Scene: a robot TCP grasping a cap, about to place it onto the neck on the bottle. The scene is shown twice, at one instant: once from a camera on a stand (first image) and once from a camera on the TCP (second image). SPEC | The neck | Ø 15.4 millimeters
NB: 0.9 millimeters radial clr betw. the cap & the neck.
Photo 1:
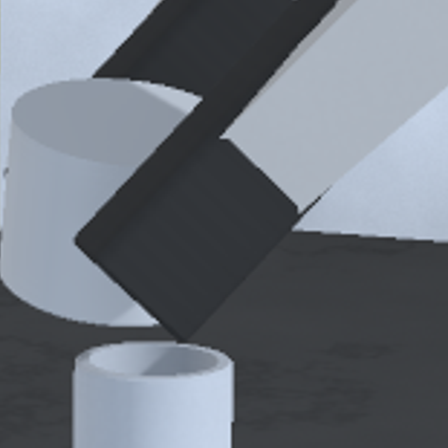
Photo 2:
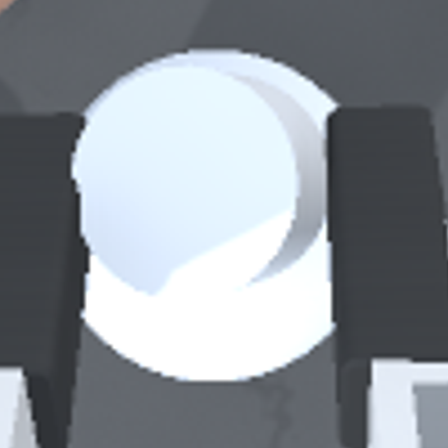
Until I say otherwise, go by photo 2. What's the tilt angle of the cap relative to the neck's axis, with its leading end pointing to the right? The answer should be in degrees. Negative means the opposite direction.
+13.3
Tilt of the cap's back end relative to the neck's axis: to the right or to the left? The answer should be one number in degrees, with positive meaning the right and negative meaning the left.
-13.3
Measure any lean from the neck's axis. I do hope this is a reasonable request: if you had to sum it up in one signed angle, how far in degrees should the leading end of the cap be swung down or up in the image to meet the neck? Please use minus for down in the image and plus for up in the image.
-2.0°
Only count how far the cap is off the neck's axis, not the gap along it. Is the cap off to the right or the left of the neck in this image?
The right
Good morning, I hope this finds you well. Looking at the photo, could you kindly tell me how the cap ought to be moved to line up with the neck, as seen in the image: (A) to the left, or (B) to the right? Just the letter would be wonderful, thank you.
A
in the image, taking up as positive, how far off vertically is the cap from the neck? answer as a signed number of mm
+3.7 mm
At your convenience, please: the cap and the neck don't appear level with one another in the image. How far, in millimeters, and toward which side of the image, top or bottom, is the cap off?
Toward the top, 3.7 mm
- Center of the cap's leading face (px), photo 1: [109, 278]
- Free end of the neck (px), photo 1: [153, 359]
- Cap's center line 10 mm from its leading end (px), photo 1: [119, 184]
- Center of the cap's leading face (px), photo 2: [229, 180]
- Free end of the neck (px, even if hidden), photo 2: [199, 216]
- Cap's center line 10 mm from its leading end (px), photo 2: [202, 182]
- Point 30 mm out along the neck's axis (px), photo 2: [180, 218]
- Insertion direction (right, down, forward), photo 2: [-0.01, 0.06, 1.00]
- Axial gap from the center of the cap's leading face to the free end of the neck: 7.4 mm
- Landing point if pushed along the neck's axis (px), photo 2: [232, 181]
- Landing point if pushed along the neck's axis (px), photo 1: [108, 352]
